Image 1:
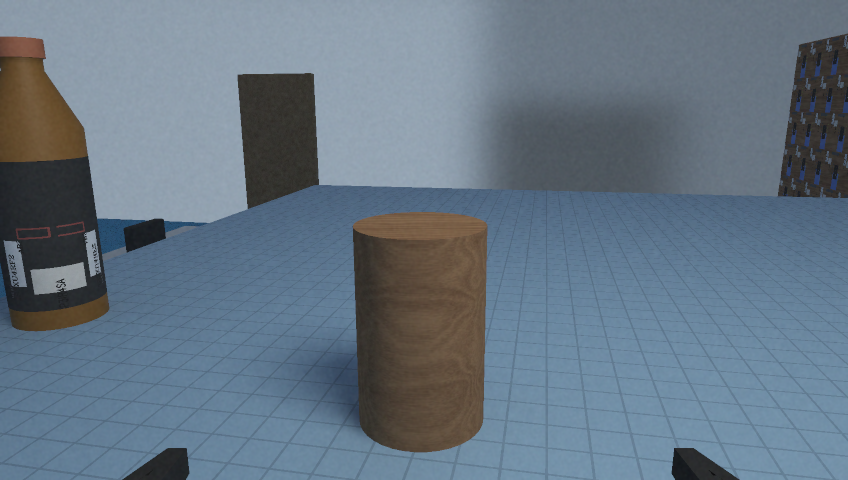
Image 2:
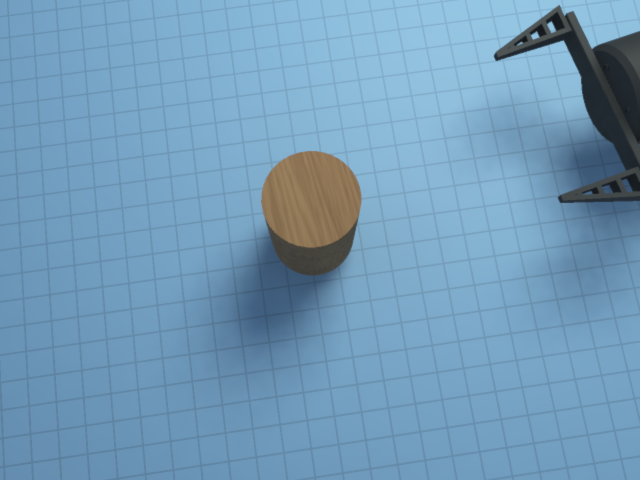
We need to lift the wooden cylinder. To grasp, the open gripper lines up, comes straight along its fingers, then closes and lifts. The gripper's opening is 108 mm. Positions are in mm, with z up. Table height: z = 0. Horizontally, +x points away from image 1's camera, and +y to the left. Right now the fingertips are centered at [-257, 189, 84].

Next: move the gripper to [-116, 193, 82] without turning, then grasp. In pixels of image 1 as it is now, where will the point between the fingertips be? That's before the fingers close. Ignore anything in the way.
[417, 279]

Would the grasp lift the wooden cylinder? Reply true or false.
false

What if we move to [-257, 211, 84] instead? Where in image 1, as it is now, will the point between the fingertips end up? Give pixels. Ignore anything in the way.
[331, 461]

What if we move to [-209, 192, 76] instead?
[420, 387]

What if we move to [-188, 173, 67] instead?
[475, 383]

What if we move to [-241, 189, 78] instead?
[429, 441]

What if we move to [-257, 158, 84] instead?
[568, 460]

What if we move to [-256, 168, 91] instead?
[527, 427]
